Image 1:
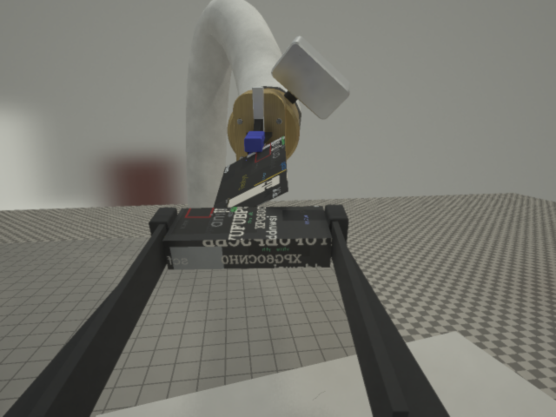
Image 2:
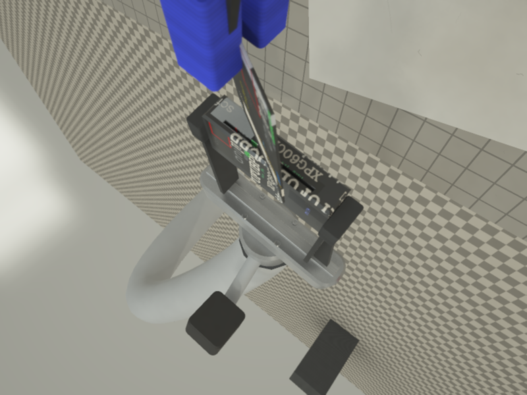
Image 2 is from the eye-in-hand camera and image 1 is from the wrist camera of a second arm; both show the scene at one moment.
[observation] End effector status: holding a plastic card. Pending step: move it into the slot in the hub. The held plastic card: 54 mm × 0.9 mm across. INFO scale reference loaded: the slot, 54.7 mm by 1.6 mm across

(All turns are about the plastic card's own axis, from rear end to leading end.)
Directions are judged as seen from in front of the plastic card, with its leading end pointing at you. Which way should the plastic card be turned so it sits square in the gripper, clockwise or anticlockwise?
clockwise

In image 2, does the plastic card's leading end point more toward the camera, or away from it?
away

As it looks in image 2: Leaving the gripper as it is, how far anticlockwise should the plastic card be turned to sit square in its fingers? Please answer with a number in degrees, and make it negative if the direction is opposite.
+28

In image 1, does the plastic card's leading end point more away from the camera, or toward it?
toward
